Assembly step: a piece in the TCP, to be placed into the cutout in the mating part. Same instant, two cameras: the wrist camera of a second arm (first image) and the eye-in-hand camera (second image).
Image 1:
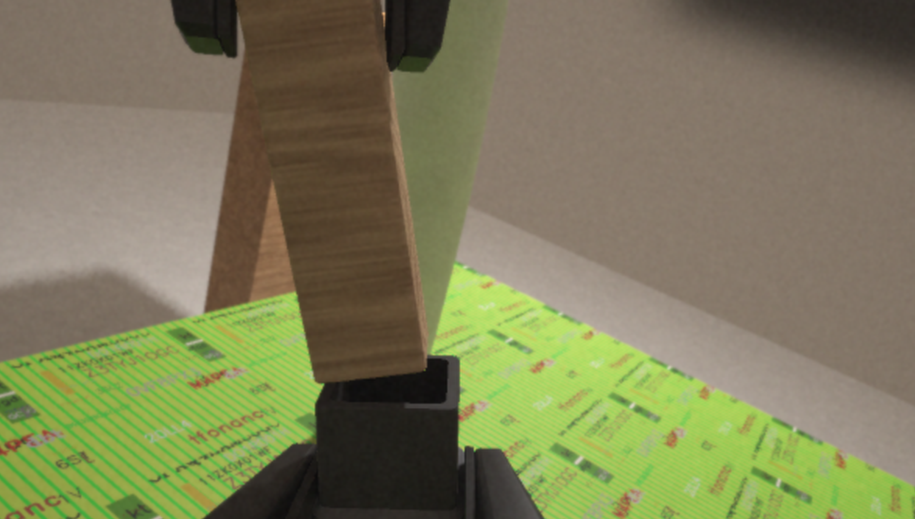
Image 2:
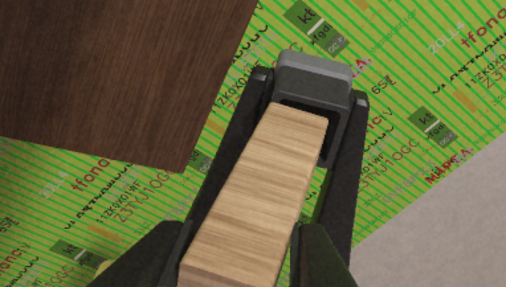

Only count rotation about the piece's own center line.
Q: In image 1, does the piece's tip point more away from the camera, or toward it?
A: away
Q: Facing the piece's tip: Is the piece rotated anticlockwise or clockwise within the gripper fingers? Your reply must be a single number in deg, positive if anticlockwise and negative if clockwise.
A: 11
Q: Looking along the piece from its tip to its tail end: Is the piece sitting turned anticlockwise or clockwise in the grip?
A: anticlockwise
